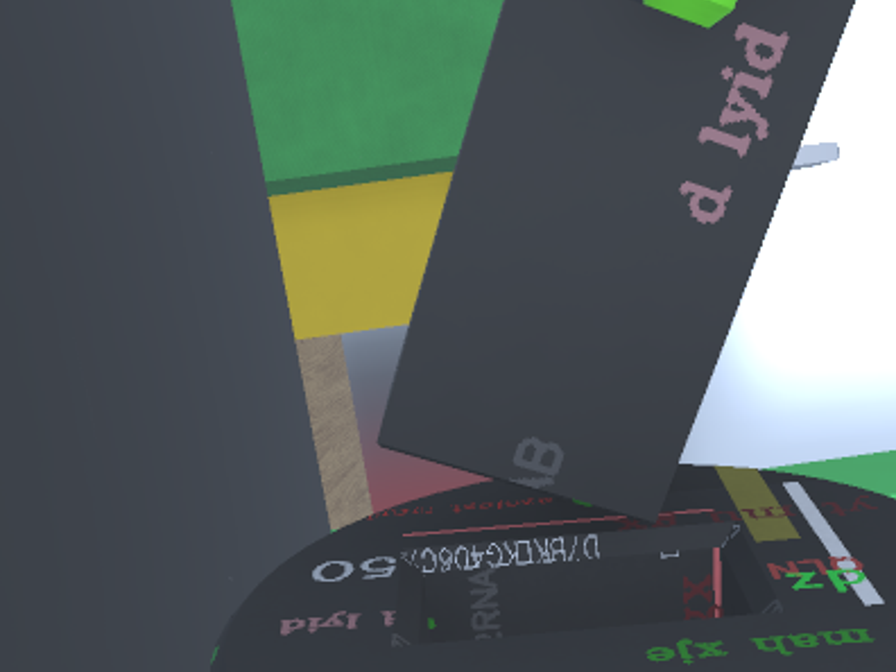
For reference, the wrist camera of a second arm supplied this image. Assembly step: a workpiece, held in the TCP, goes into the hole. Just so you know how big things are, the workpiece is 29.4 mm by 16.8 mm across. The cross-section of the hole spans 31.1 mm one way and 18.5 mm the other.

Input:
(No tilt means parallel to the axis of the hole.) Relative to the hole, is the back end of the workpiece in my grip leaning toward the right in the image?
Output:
Yes

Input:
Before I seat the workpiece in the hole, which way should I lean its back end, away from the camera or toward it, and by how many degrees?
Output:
Away from the camera, by 2 degrees.

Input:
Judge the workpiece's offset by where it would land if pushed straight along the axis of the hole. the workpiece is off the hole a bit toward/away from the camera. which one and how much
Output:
away, 17.1 mm

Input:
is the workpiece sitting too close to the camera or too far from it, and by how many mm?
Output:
too far from the camera, 17.1 mm

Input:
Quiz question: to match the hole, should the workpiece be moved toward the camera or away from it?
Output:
Toward it

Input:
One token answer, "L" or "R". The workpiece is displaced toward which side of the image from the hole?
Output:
L

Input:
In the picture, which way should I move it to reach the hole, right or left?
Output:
right

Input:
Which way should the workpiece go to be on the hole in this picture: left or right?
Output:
right
